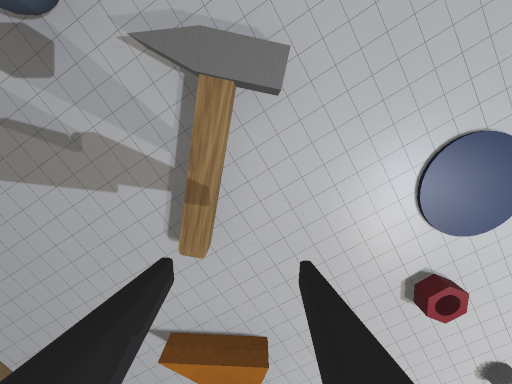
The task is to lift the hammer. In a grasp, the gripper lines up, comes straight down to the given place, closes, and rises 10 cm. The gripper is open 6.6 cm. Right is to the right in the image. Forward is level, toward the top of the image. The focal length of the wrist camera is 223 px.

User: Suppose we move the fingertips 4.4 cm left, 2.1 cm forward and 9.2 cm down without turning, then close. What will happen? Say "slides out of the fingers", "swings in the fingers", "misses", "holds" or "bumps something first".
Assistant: swings in the fingers
